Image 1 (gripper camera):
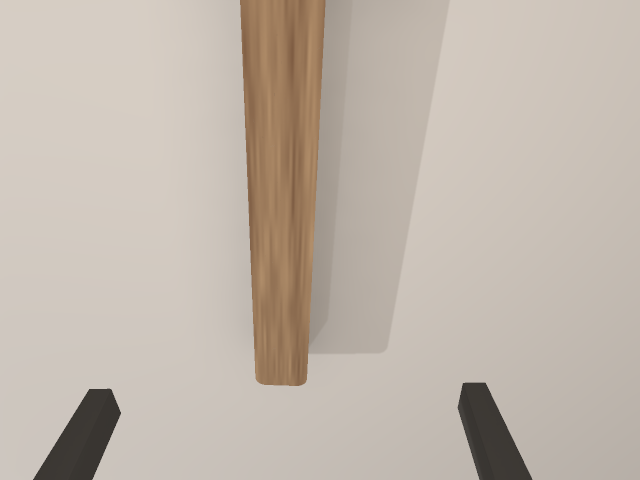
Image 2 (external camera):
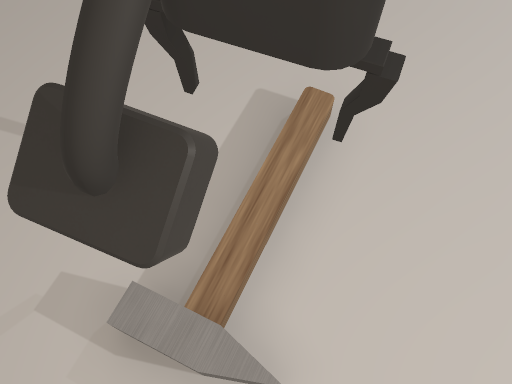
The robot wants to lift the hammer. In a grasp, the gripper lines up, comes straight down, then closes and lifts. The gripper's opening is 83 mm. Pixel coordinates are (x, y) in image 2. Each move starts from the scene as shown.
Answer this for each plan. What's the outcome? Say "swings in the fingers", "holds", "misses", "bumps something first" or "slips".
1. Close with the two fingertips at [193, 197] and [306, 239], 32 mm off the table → misses
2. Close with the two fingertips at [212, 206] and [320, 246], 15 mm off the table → swings in the fingers
